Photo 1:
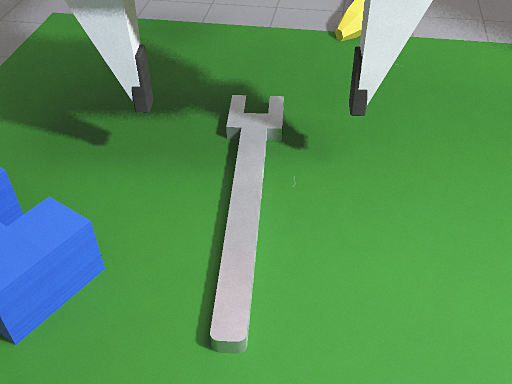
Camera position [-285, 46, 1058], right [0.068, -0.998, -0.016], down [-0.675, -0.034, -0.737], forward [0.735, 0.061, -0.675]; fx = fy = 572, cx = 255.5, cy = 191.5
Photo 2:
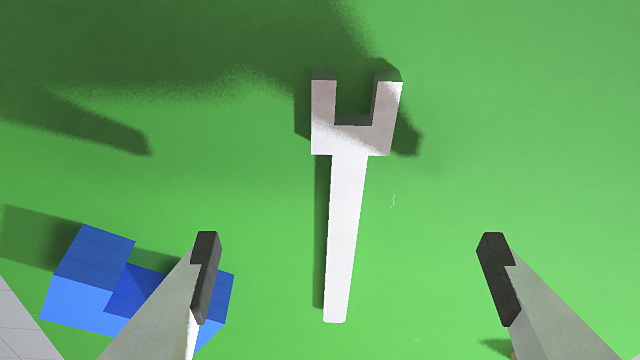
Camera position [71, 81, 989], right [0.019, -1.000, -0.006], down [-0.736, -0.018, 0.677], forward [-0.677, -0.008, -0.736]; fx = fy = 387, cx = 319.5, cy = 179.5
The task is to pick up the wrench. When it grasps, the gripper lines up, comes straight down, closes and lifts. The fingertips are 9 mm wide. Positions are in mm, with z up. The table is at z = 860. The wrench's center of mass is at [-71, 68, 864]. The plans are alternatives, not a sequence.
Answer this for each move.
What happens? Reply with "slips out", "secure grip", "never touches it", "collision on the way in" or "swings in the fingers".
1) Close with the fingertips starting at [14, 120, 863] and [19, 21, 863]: never touches it
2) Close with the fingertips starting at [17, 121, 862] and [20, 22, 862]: never touches it
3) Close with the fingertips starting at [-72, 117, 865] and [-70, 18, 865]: secure grip
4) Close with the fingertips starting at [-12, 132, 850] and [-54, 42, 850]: collision on the way in
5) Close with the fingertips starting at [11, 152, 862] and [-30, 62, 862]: collision on the way in
